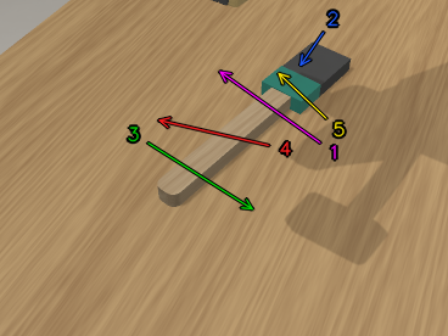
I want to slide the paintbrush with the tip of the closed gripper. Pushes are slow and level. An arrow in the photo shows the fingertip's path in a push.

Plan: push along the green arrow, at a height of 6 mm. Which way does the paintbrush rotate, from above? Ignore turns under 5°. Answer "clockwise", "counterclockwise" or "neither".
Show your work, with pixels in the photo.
The push goes from [148, 143] to [252, 208].
In the photo, it goes mostly right.
The center of mass is at [272, 105].
The push's line passes below the center of mass.
Pushing right, below the center of mass, turns it counterclockwise.
Answer: counterclockwise
